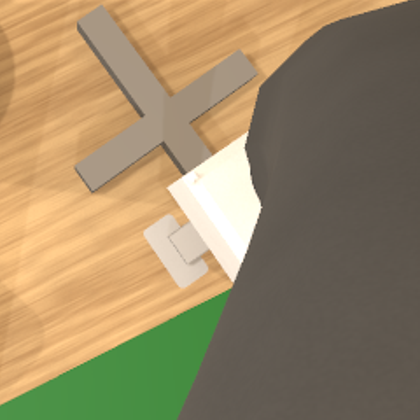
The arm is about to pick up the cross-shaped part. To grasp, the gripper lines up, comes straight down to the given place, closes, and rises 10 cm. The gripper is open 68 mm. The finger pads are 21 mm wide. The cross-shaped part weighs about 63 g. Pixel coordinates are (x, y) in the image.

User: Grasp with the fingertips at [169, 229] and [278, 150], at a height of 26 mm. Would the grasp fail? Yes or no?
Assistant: Yes
